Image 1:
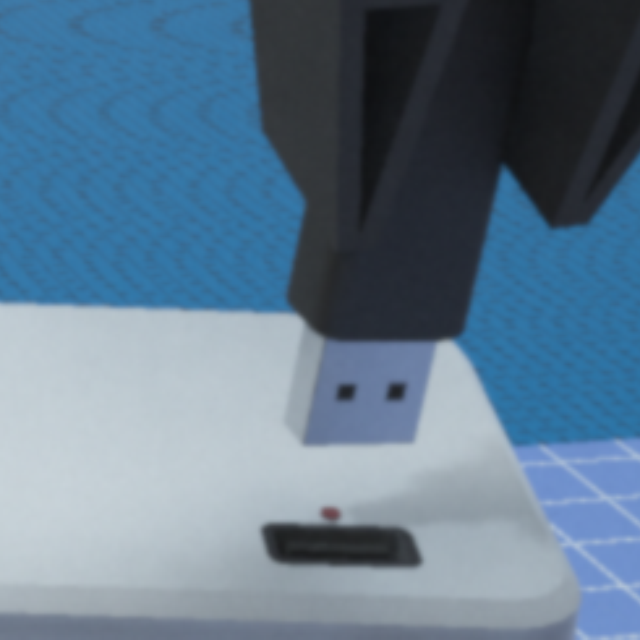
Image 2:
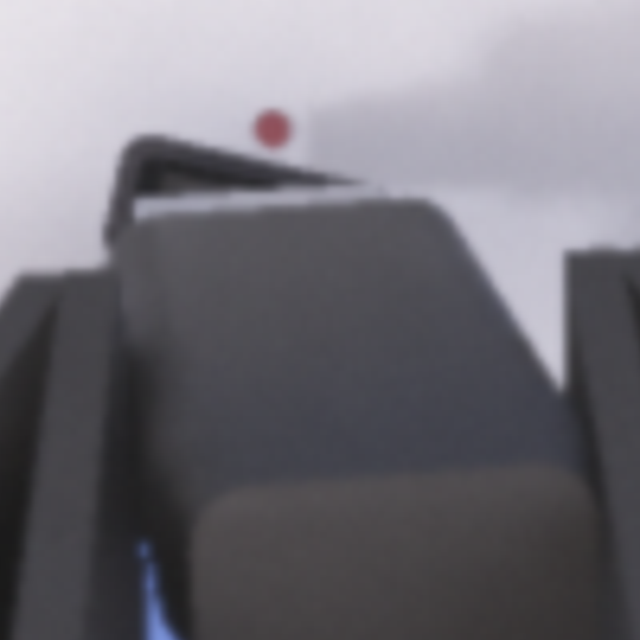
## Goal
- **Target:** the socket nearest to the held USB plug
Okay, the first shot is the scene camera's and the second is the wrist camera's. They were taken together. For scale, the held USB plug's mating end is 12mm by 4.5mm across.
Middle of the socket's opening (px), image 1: [340, 545]
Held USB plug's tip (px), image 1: [348, 434]
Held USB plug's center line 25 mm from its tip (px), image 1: [401, 191]
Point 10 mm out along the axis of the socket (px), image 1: [351, 451]
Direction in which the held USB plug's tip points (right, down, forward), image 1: [-0.15, 0.95, 0.26]
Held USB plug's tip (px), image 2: [260, 235]
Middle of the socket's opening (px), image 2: [249, 226]
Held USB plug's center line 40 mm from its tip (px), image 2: [368, 511]
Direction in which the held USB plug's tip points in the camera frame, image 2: [-0.15, -0.36, 0.92]
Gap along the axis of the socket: 10.6 mm
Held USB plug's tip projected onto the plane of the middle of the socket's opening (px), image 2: [260, 186]
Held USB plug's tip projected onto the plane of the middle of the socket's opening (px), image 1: [337, 532]

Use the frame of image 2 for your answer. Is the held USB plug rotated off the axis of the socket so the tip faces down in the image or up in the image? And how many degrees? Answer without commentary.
Up, 1 deg

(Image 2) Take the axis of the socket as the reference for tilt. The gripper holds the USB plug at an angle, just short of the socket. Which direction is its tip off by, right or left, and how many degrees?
Left, 6 degrees

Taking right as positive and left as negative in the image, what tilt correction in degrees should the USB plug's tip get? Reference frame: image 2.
6°

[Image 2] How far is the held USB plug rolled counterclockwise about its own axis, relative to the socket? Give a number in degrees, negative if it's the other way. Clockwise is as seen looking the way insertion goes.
+16

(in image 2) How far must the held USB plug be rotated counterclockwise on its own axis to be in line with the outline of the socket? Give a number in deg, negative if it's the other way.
-16

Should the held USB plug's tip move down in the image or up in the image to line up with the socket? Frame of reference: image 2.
Down

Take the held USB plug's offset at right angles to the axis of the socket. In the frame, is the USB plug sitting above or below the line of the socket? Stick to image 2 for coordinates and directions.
Above

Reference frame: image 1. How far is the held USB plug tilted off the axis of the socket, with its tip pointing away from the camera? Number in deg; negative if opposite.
-2

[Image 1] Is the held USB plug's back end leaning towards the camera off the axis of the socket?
No
